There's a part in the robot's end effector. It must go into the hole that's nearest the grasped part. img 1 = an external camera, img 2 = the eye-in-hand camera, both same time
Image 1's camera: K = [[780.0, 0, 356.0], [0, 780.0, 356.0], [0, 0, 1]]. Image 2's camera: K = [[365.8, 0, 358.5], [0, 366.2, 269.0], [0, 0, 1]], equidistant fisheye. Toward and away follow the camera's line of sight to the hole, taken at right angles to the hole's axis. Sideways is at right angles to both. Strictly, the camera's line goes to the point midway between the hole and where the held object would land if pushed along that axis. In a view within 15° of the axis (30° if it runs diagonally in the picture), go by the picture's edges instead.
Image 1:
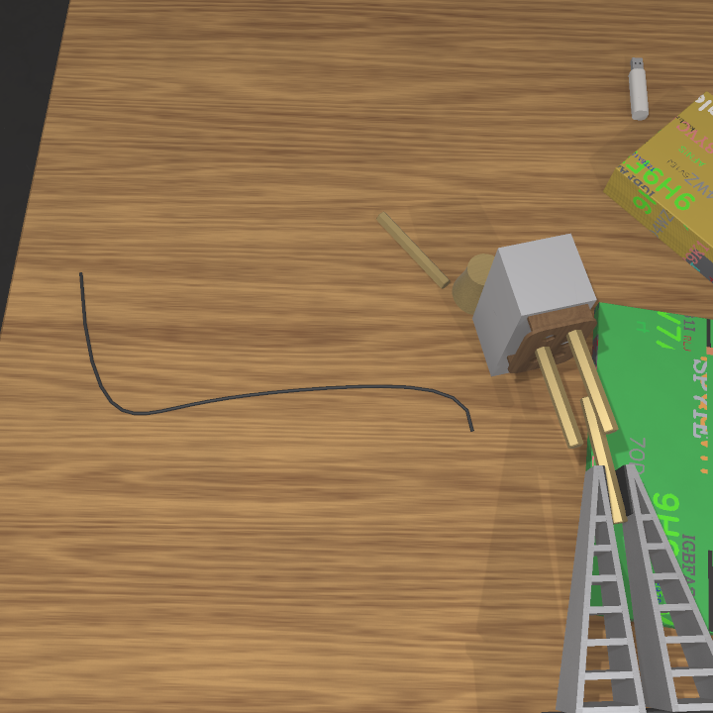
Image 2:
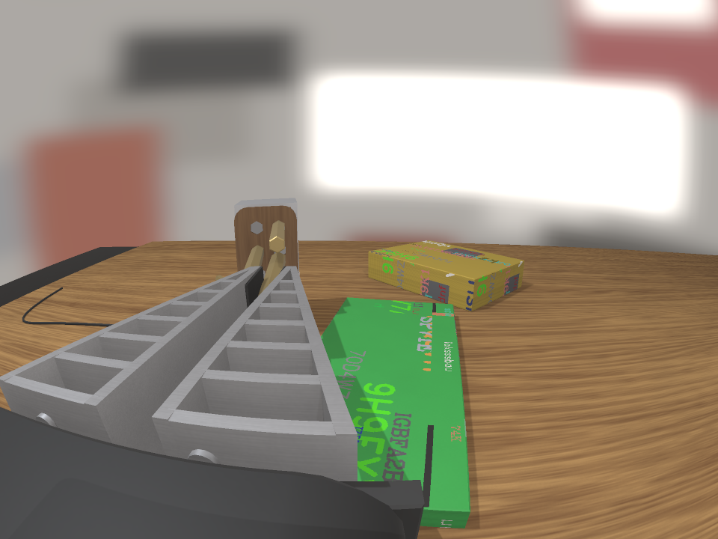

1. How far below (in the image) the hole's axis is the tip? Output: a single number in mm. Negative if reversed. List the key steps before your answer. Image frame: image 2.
Tip at [278, 258], hole at [279, 250]
Gap along the axis ≈ 34.5 mm
Pushed straight in, it lands at [279, 246]
Its miss has a component of 4.3 px toward the top of the picture
Scale that way ≈ 1.47 px/mm
Offset = 4.3 / 1.47 = 2.9 mm
So: -2.9

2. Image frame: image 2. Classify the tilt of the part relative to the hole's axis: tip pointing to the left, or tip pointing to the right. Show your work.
Tip at [278, 258]
30 mm back along its center line: [273, 277]
If it were straight, that would be at [278, 272]
The difference has a component of 4.6 px to the left
At about 1.99 px/mm, that's 4.6 / 1.99 = 2.3 mm
Its rear end leans asin(2.3 / 30) = 4° that way, so its tip points to the right
So: Right

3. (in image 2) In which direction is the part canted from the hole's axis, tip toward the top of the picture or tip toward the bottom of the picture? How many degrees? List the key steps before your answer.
Tip at [278, 258]
30 mm back along its center line: [273, 277]
If it were straight, that would be at [278, 272]
The difference has a component of 4.0 px toward the bottom of the picture
At about 1.93 px/mm, that's 4.0 / 1.93 = 2.1 mm
Its rear end leans asin(2.1 / 30) = 4° that way, so its tip points toward the top of the picture
So: Up, 4 deg

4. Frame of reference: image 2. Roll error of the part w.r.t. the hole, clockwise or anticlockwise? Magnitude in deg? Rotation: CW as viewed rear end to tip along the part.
0 deg
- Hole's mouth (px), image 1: [566, 344]
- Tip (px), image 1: [587, 397]
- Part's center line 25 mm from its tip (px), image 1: [598, 440]
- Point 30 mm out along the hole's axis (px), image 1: [583, 391]
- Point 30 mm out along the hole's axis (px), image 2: [279, 261]
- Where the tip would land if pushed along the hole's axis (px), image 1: [567, 342]
